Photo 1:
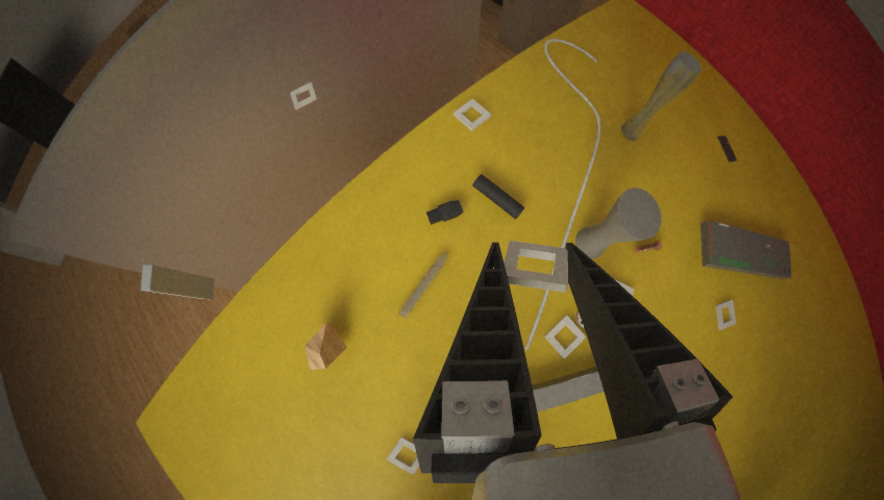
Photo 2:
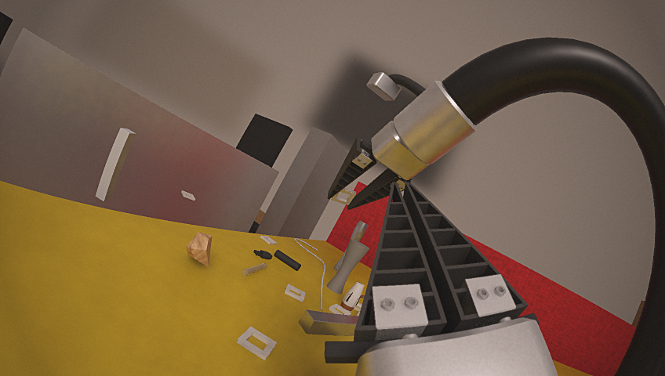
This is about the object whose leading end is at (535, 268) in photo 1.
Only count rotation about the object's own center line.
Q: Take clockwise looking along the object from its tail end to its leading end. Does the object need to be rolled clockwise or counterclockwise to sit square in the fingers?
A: Counterclockwise
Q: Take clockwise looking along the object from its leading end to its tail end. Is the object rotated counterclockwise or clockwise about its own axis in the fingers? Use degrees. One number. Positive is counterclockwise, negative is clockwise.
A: 15
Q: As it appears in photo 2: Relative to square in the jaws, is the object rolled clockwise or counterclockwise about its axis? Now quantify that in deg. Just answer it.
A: 15° counterclockwise
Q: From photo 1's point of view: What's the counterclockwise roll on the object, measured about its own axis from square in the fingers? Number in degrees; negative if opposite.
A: -15
